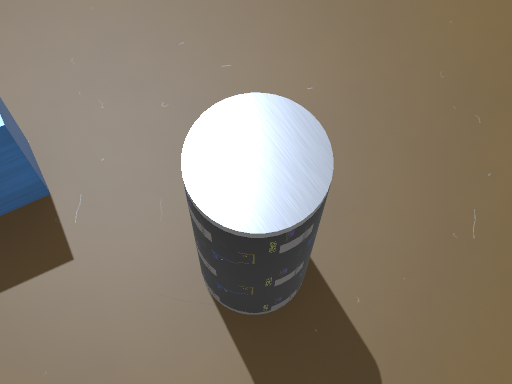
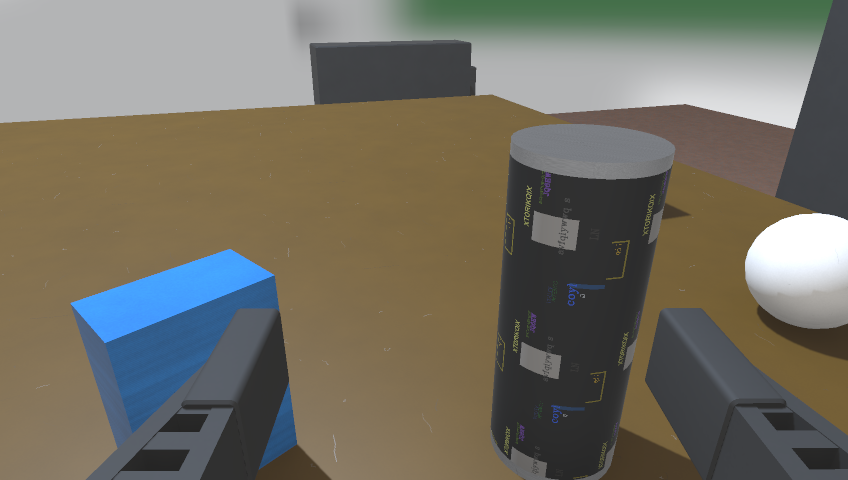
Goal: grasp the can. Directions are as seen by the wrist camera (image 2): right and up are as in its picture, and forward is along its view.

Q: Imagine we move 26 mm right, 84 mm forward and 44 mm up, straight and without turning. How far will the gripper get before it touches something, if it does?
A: About 60 mm

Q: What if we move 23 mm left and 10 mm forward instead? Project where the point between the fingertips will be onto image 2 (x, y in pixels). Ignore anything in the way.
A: (366, 337)

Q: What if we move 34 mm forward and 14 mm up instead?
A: (458, 271)

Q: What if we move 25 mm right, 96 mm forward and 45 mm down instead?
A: (511, 411)

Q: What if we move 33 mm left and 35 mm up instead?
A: (316, 184)

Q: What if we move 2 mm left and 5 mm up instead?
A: (458, 325)

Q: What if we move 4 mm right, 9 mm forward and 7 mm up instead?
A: (482, 310)

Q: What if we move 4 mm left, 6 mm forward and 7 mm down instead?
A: (447, 372)
